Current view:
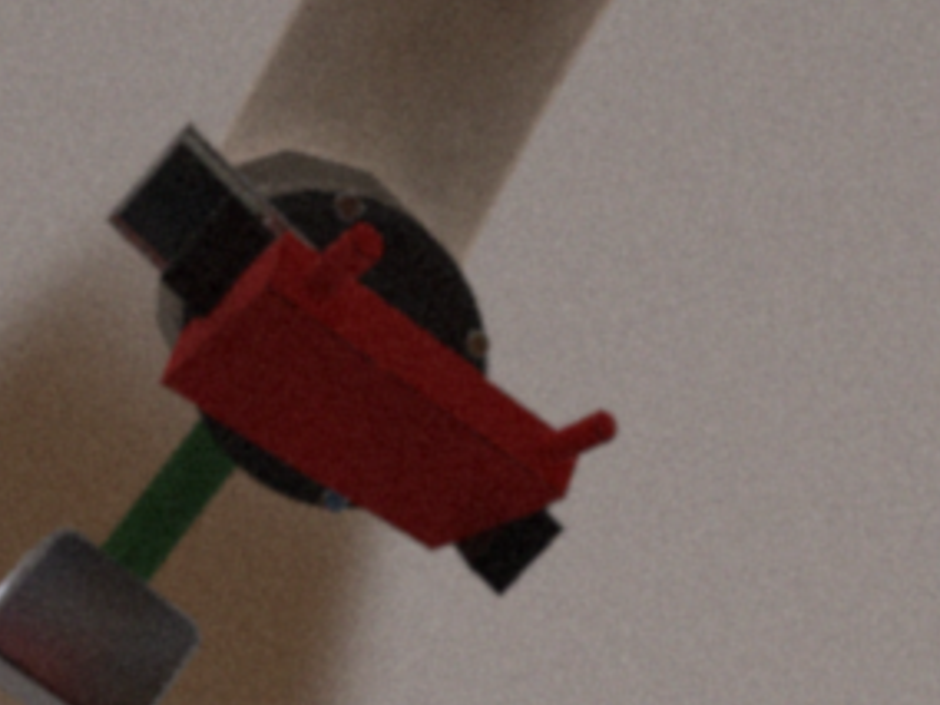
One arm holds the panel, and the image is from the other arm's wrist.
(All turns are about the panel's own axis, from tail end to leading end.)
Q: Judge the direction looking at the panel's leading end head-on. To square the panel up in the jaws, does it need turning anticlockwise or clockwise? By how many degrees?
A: Clockwise, 12.5°
